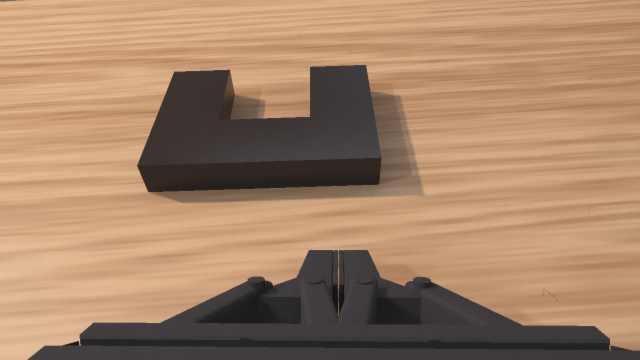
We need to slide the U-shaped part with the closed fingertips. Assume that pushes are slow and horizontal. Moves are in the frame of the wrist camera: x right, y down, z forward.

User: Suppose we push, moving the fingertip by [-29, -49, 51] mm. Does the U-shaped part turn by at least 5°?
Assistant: No

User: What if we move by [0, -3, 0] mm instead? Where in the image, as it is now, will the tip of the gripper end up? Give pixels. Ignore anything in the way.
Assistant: [338, 255]
